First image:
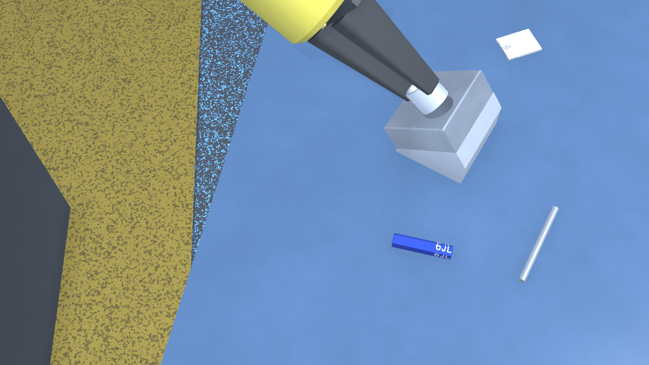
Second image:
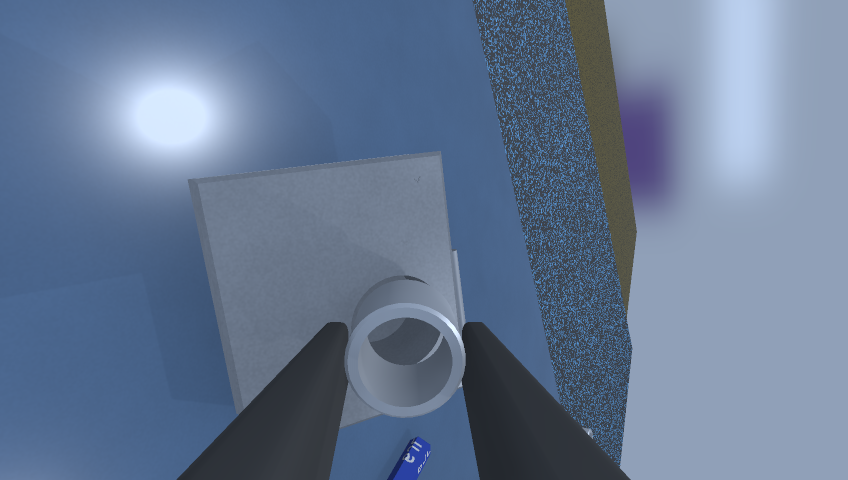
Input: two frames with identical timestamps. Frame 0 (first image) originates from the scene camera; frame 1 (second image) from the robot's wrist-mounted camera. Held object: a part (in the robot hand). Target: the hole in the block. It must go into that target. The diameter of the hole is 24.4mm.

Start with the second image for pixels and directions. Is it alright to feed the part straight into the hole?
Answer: No. Tilt the part's rear end 21 deg right, pivoting on its leading end. Then slide it straight in.
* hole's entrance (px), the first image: (438, 107)
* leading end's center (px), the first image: (435, 102)
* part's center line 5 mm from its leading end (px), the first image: (431, 98)
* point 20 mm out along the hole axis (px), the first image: (426, 87)
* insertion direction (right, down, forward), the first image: [0.49, 0.66, 0.56]
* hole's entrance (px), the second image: (399, 323)
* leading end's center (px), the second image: (405, 328)
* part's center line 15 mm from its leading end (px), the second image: (405, 353)
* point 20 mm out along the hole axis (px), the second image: (431, 349)
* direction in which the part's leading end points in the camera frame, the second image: [-0.05, -0.15, 0.99]
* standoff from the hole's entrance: 4.5 mm
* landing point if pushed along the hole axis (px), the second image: (399, 323)
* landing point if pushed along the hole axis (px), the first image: (438, 107)
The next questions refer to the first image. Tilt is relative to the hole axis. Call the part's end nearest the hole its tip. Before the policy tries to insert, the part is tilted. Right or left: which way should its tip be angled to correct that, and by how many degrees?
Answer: Left, 13 degrees
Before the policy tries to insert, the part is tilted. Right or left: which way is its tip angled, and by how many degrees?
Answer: Right, 13 degrees
